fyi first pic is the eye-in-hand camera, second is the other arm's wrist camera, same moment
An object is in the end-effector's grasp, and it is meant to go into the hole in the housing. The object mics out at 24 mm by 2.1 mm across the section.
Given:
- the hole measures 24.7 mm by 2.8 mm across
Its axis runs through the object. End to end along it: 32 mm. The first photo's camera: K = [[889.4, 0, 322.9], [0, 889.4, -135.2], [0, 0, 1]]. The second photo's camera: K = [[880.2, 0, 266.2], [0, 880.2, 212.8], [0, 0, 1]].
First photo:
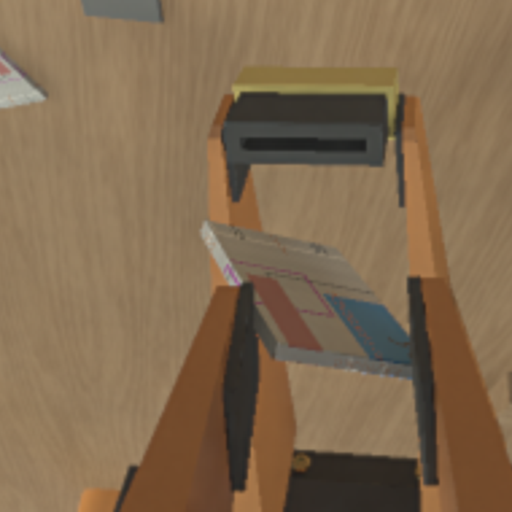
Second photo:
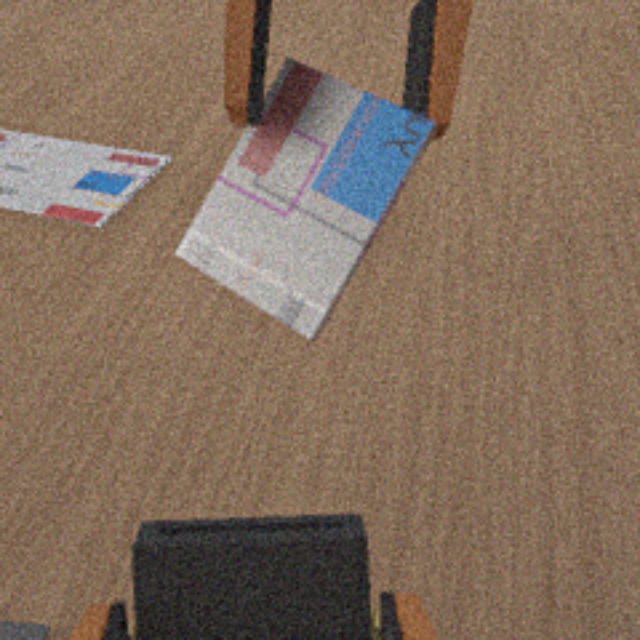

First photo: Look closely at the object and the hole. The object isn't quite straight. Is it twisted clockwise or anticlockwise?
clockwise
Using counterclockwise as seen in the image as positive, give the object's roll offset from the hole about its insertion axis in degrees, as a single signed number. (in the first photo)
-27
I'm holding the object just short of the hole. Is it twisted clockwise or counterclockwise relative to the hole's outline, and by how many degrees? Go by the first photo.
Clockwise, 27 degrees.
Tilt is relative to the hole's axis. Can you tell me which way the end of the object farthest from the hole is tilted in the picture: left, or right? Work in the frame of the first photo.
Right
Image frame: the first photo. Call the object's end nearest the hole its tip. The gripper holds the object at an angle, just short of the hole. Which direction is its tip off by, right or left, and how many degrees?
Left, 29 degrees
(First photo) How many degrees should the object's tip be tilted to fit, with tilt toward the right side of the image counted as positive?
29°
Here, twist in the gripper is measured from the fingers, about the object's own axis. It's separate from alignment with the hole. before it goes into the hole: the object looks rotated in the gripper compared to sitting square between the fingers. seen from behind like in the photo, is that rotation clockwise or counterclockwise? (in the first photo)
clockwise
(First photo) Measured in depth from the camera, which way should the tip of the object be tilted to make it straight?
Toward the camera
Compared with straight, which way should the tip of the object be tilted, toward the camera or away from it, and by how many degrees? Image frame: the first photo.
Toward the camera, 15°
